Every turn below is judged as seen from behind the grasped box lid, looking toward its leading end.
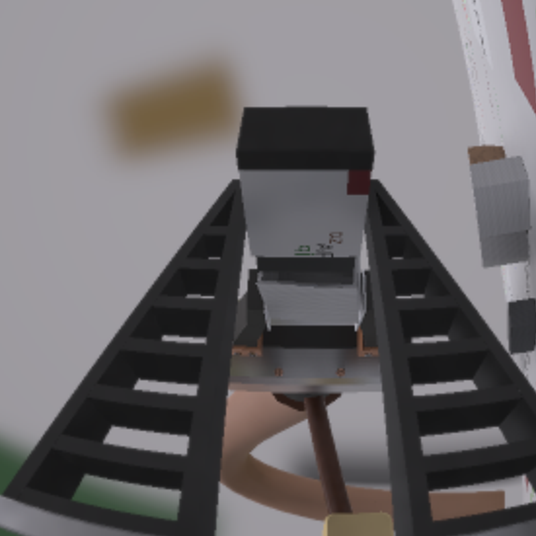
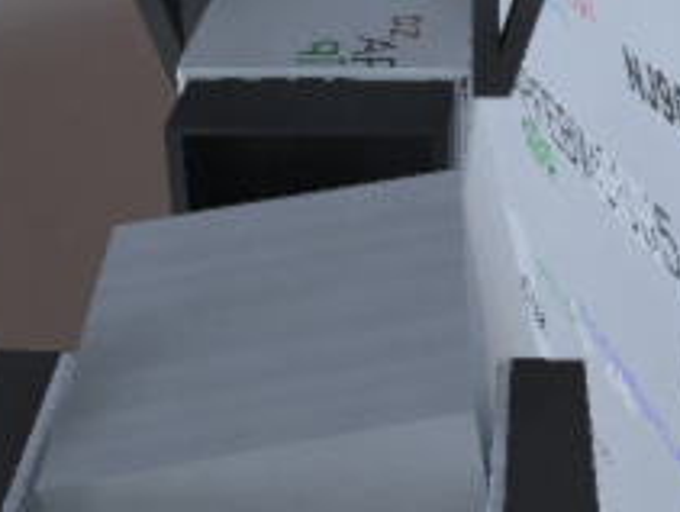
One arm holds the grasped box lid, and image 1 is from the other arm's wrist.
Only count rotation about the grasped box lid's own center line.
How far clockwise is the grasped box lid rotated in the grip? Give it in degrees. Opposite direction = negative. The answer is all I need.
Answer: -7
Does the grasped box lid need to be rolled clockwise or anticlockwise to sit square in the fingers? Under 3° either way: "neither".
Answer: clockwise
